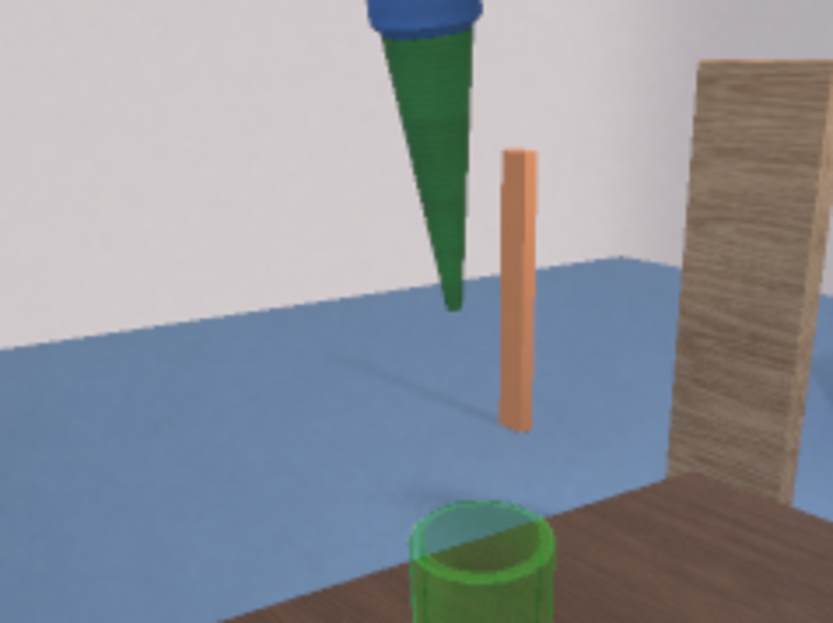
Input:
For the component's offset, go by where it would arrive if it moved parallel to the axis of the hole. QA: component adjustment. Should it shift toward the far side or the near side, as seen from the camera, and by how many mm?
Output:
Near side, 26.9 mm
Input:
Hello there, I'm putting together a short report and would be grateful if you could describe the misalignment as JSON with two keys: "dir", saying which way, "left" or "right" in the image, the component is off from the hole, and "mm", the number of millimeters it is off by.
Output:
{"dir": "left", "mm": 2.3}
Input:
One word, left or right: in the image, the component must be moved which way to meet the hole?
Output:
right
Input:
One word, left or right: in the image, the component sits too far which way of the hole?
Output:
left
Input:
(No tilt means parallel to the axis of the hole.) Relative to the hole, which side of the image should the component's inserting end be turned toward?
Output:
Left
